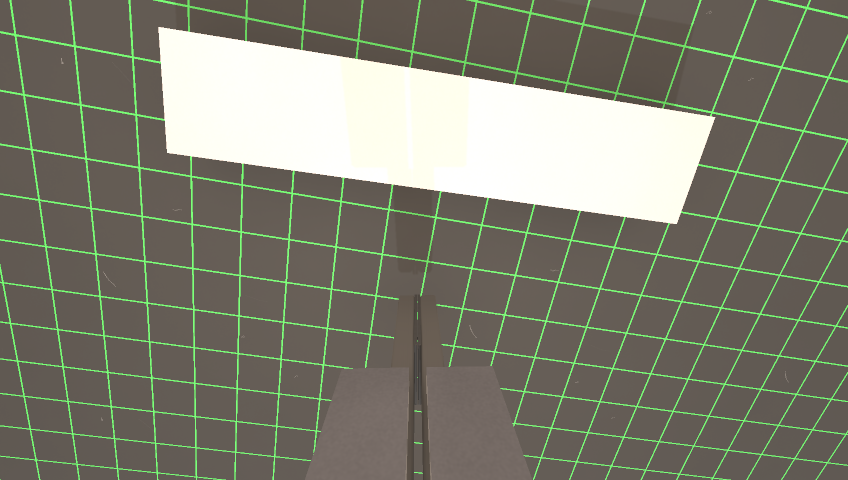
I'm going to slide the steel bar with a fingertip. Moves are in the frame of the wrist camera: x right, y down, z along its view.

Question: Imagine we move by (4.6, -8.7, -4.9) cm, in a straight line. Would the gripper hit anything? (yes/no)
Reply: no

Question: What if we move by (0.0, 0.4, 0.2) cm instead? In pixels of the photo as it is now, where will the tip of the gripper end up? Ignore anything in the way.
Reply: (417, 327)

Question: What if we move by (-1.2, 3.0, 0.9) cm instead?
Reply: (390, 383)

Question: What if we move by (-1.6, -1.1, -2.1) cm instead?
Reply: (368, 301)
